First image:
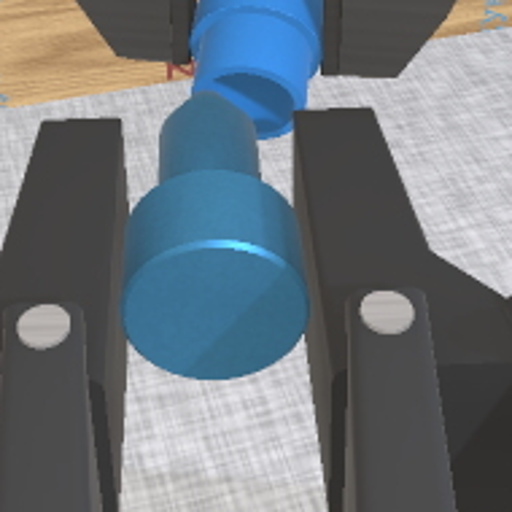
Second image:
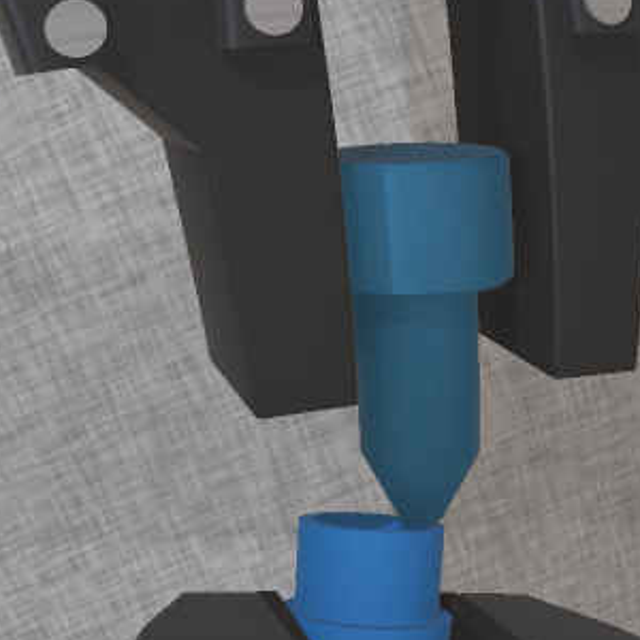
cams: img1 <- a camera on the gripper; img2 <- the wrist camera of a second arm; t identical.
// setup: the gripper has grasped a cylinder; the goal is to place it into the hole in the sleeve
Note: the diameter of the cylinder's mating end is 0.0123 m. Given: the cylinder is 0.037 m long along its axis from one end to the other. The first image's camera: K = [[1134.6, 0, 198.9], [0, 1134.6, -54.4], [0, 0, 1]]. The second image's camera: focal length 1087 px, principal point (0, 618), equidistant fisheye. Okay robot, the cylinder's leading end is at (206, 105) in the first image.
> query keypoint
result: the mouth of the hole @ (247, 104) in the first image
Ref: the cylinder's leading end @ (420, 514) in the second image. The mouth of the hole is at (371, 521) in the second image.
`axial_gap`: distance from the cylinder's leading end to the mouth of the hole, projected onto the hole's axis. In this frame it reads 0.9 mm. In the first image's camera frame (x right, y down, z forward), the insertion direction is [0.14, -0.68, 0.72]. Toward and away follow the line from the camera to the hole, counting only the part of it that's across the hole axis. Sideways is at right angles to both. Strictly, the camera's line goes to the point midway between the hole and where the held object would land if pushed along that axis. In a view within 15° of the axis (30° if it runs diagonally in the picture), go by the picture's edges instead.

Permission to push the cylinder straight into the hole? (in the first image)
Not yet. Tilt the cylinder's tail end 8° left and 17° away from the camera, pivoting on its tip. Move the cylinder 5.3 mm right. Then guide it straight in.
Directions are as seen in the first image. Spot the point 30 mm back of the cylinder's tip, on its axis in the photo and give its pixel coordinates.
(213, 269)
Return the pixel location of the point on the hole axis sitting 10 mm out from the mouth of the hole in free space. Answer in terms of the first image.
(238, 167)
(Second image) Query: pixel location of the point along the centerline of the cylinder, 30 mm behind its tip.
(409, 223)
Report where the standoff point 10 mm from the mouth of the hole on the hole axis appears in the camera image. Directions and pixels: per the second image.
(375, 423)
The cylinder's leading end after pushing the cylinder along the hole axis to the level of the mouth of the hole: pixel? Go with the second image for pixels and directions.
(420, 523)
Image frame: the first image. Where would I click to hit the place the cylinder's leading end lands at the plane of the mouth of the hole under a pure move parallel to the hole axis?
(207, 99)
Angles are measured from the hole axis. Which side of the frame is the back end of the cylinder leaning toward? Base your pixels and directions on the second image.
Left
